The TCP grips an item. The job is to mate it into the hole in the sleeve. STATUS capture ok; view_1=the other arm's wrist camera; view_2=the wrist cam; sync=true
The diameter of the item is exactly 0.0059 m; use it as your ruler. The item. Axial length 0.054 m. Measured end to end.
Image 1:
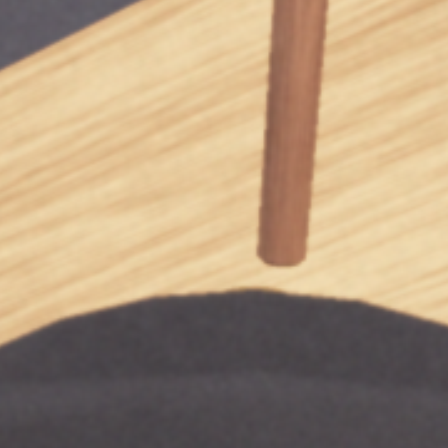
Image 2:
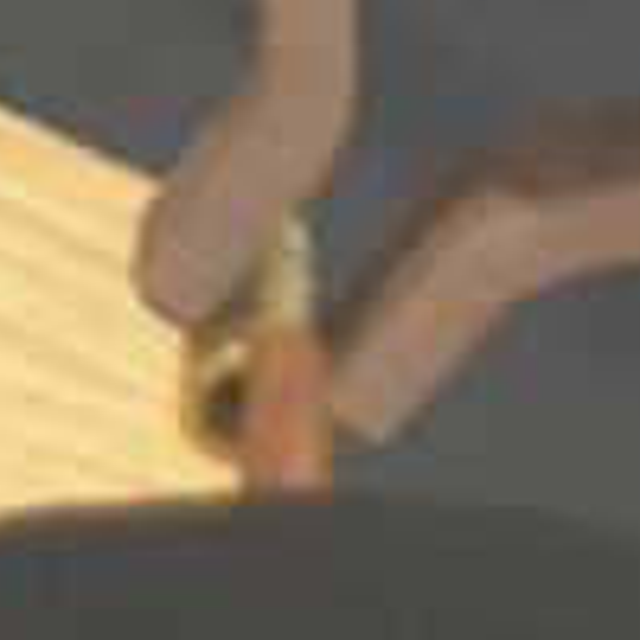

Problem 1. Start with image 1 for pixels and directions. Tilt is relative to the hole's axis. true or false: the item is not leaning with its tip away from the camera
false
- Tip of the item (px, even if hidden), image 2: (284,355)
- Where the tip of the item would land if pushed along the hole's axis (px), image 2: (284,307)
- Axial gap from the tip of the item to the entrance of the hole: 7.5 mm
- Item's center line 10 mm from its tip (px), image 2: (284,416)
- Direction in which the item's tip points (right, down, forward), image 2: [0.09, -0.48, 0.87]
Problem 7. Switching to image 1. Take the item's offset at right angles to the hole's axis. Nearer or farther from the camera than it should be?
nearer
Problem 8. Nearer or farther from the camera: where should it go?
farther
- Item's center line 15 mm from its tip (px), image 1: (290,134)
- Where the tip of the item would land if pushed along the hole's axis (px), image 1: (279,320)
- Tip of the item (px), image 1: (280,260)
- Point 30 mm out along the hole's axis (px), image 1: (259,63)
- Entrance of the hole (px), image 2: (245,412)
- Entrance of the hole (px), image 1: (255,297)
